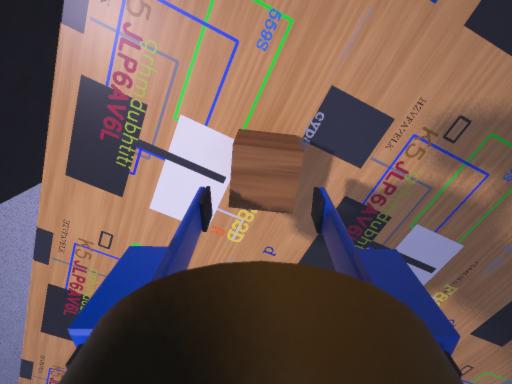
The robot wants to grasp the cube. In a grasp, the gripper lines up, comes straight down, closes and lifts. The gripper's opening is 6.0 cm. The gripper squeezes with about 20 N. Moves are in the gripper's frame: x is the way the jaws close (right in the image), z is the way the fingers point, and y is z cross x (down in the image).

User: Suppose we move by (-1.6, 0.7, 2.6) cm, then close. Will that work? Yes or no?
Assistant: No

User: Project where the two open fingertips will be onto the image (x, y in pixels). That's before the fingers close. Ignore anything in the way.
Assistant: (196, 191) and (281, 192)

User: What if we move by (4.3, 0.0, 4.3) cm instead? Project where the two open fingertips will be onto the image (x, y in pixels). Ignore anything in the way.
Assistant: (279, 174) and (360, 174)
